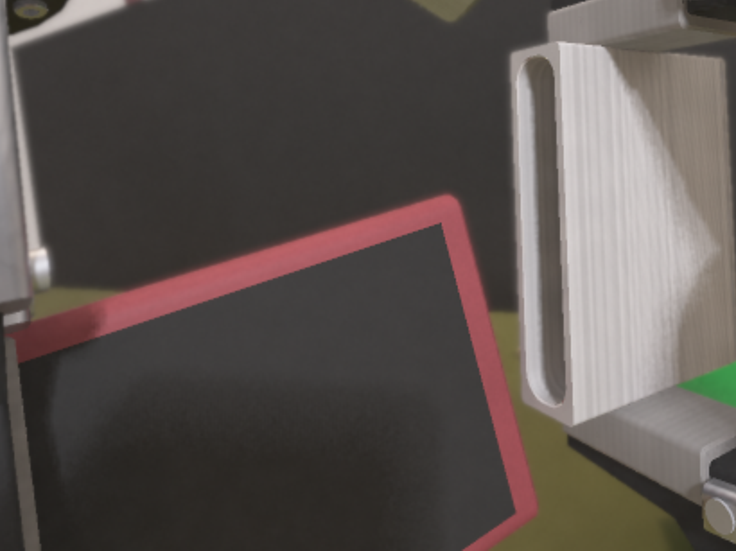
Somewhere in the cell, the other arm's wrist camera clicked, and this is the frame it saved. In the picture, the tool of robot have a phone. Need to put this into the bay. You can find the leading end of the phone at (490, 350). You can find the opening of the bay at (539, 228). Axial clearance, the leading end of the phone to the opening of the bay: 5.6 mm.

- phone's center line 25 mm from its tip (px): (360, 415)
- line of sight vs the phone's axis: 65°
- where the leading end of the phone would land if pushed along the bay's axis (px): (515, 344)

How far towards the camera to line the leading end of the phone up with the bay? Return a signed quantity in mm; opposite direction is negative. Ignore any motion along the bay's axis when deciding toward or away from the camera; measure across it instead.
+14

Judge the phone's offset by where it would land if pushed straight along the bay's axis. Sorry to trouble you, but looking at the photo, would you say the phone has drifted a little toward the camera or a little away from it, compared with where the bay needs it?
away

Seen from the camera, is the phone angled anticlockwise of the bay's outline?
Yes

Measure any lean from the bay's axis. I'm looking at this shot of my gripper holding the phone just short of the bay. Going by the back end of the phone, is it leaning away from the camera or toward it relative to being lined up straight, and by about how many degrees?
Away from the camera, 6°

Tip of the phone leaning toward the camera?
Yes

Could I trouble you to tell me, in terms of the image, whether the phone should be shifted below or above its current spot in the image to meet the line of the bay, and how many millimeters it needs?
Above, 19 mm

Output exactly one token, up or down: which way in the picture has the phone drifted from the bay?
down

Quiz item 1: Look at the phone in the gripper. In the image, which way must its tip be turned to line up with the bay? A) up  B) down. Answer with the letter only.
B
